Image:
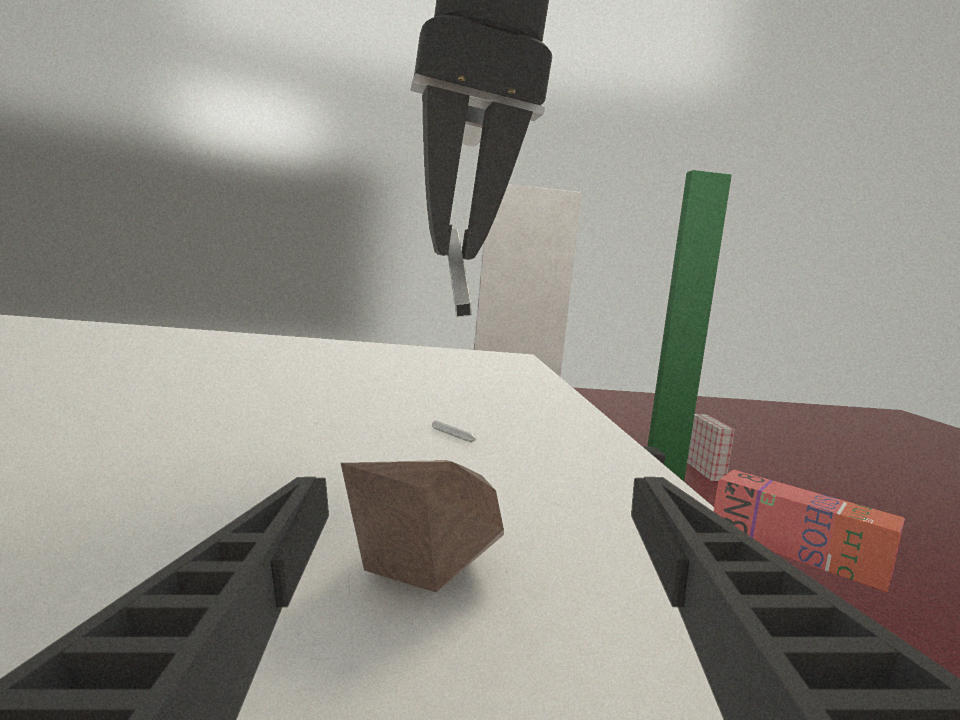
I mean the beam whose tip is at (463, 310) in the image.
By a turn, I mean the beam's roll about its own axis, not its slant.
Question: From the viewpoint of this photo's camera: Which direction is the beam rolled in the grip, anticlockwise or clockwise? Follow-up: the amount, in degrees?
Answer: Anticlockwise, 18 degrees
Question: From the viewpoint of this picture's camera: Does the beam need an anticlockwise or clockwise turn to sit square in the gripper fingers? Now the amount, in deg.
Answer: Clockwise, 18 degrees
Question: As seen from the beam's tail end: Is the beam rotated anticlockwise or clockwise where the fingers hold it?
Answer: Clockwise
